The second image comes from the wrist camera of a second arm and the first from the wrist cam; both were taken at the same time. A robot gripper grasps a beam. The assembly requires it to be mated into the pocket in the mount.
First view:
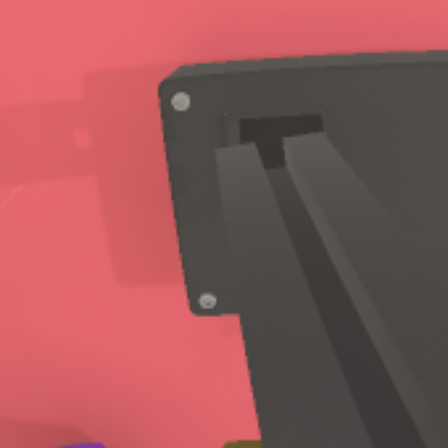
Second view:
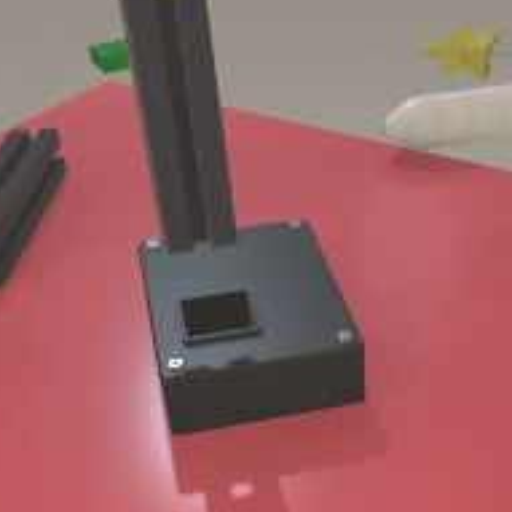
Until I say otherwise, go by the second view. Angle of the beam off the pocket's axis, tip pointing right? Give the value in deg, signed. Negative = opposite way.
0

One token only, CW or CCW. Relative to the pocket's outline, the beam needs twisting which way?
CW

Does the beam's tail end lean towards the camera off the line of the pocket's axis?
No

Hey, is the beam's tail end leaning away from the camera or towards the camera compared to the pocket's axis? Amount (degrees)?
9° away

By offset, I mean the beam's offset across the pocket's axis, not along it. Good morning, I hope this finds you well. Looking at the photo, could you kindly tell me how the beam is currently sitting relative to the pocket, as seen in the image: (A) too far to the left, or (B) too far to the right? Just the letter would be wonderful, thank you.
A

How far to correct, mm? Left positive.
-2.5 mm
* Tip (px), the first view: (275, 190)
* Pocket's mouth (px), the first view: (279, 162)
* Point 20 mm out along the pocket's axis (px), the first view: (276, 191)
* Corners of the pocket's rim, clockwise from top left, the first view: (228, 120), (323, 113), (328, 203), (237, 209)
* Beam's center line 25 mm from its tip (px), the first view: (296, 244)
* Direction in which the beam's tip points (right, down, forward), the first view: [-0.26, -0.35, 0.90]
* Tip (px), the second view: (198, 237)
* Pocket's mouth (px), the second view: (217, 313)
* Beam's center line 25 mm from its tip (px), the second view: (184, 151)
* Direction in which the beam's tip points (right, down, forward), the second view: [0.05, 0.84, 0.55]
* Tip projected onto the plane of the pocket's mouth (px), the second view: (209, 314)
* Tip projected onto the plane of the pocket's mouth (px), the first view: (279, 151)
